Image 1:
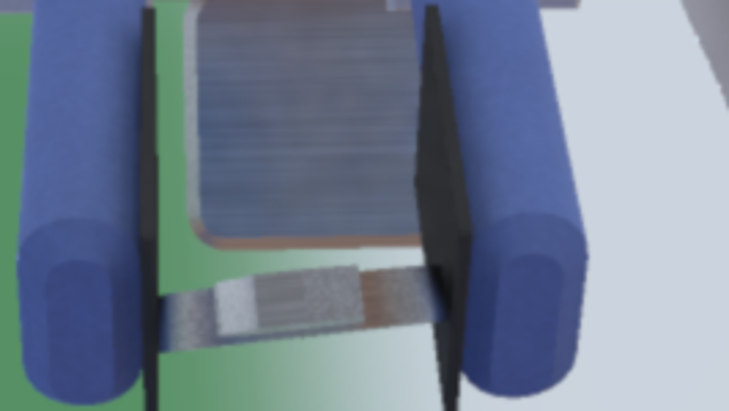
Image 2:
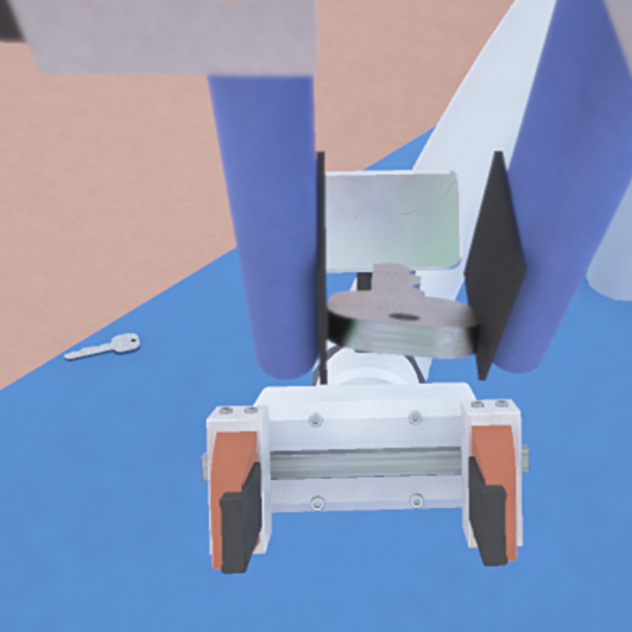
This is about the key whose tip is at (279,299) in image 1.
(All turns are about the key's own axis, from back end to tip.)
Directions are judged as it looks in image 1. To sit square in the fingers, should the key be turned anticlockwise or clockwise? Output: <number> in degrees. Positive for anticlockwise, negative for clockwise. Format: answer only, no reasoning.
-6

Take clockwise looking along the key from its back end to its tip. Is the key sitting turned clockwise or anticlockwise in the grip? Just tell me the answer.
Clockwise

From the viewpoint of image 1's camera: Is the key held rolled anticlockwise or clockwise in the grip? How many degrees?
Anticlockwise, 6 degrees

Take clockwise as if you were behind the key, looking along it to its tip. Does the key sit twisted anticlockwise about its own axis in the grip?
No
